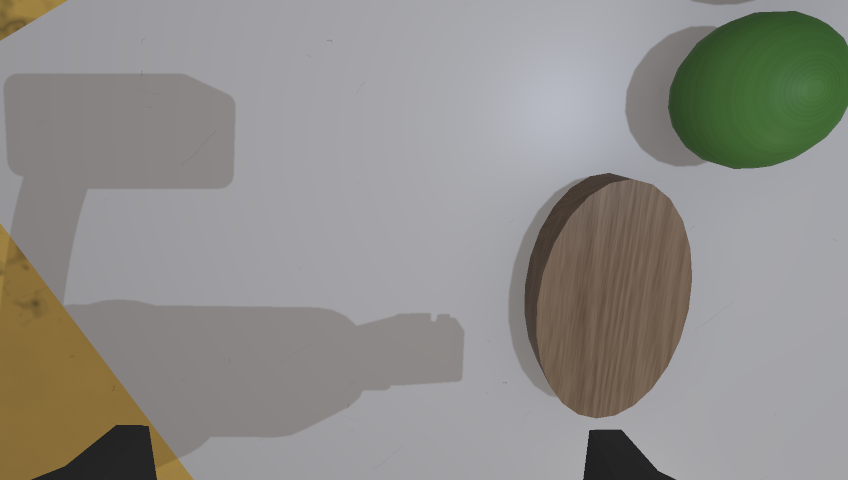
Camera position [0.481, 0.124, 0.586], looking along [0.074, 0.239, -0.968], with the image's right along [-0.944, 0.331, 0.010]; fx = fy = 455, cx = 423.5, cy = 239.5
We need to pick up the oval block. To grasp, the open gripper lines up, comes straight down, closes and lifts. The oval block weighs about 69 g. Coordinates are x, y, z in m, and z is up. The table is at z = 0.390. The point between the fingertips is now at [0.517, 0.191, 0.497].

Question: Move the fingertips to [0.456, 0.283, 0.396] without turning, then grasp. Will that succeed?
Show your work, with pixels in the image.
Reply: Open fingertips: [476, 424] and [679, 426]
Their height above the table: 0.006 m
Way in: clear.
Between the pads: nothing. They close 0.007 m to the side of it.
Answer: No
